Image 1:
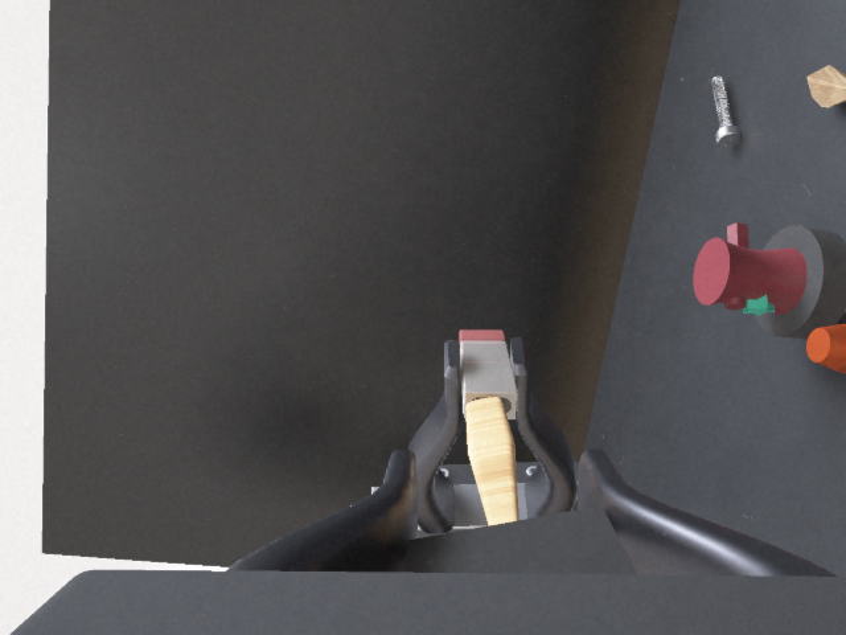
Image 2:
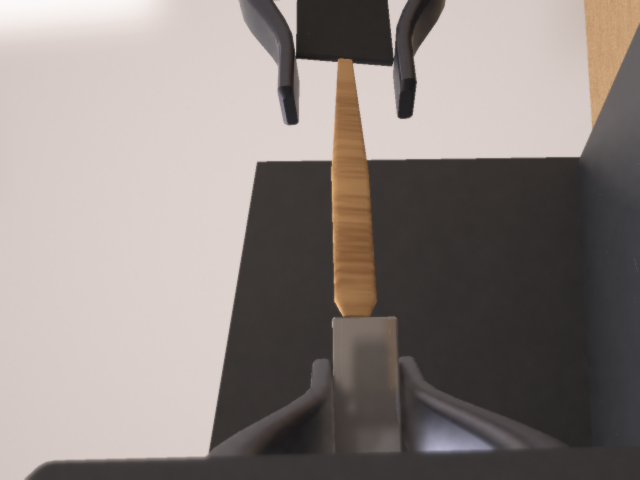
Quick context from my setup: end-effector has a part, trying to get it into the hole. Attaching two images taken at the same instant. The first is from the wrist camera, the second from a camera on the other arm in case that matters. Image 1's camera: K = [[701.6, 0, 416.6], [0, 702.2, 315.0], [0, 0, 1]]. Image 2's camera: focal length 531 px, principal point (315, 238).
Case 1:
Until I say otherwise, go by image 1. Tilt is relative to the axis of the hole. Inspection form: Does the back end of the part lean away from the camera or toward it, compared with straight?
The back end leans 14° toward the camera.
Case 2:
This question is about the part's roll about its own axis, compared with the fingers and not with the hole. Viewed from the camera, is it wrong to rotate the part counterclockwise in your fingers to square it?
Yes
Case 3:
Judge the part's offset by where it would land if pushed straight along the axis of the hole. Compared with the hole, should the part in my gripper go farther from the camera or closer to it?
It should go farther from the camera.
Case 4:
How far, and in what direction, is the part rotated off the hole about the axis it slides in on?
13 degrees counterclockwise
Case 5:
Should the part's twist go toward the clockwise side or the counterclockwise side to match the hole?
clockwise
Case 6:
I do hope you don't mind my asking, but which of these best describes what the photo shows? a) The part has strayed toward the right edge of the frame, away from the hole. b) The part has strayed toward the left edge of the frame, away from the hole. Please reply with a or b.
b
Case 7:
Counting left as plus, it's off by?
1.8 mm
